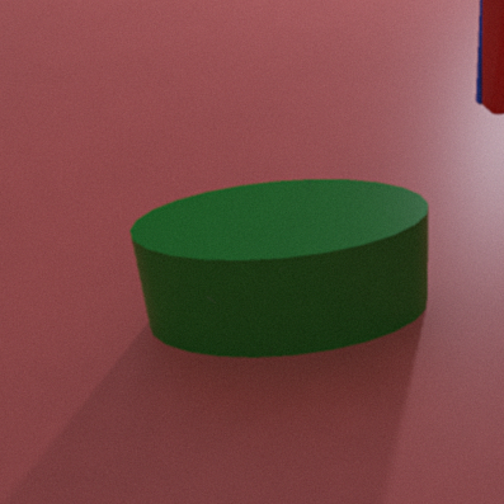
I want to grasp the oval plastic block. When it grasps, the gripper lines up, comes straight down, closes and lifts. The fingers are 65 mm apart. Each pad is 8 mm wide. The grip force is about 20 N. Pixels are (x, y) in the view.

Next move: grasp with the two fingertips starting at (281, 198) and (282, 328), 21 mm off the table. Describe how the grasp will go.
It's held firmly, and lifts cleanly.
